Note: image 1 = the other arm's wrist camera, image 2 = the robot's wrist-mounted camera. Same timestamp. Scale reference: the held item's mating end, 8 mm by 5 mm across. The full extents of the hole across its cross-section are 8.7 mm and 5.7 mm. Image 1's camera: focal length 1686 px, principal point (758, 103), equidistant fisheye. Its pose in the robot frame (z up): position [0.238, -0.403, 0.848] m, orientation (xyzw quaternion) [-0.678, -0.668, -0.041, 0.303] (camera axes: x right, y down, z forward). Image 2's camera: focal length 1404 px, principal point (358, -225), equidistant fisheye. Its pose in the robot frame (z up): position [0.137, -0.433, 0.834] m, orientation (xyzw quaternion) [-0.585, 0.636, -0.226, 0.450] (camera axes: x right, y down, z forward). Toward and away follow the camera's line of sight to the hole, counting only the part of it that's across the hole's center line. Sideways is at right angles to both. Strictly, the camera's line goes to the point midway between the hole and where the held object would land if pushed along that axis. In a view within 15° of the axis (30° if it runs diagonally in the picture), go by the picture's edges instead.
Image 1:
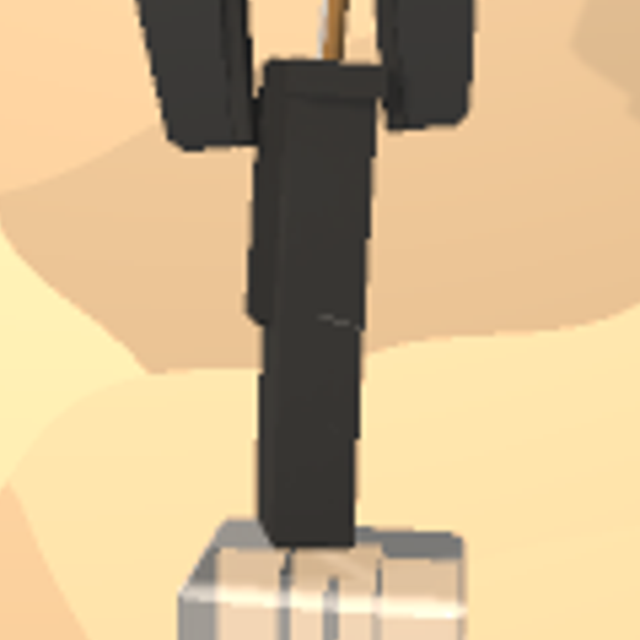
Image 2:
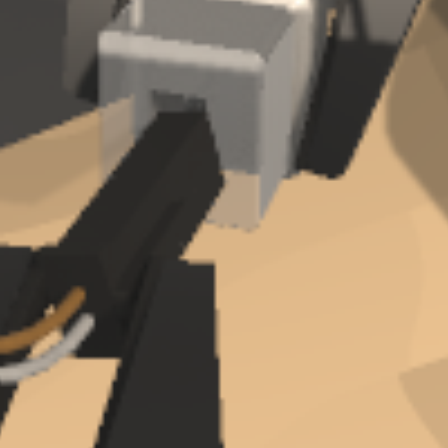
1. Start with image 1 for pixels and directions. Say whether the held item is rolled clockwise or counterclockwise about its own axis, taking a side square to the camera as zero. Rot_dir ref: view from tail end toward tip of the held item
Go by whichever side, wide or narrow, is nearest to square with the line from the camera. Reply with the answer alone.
counterclockwise
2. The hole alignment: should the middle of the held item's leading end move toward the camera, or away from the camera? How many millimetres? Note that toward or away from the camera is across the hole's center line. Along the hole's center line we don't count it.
1 mm toward
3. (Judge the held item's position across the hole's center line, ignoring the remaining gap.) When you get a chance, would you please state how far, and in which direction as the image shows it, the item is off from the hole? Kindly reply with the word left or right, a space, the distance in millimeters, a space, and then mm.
left 2 mm
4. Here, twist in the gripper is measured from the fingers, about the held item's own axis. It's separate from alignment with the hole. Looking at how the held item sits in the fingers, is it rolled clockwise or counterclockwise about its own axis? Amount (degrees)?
13° counterclockwise
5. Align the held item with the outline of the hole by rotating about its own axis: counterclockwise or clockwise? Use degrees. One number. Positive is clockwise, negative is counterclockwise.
14
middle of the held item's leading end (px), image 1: (302, 534)
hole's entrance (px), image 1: (332, 560)
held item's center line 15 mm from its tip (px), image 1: (313, 289)
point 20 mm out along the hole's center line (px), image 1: (348, 232)
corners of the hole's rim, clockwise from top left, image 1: (293, 539), (382, 546), (375, 582), (278, 574)
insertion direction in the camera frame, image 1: [-0.07, 1.00, -0.03]
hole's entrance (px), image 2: (177, 134)
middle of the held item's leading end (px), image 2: (192, 147)
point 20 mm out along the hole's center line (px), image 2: (104, 237)
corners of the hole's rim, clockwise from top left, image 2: (149, 89), (206, 98), (206, 178), (150, 169)
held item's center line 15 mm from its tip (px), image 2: (140, 224)
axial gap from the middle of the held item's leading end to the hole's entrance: 1 mm
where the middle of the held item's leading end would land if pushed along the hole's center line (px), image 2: (197, 141)
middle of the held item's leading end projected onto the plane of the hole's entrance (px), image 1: (301, 556)
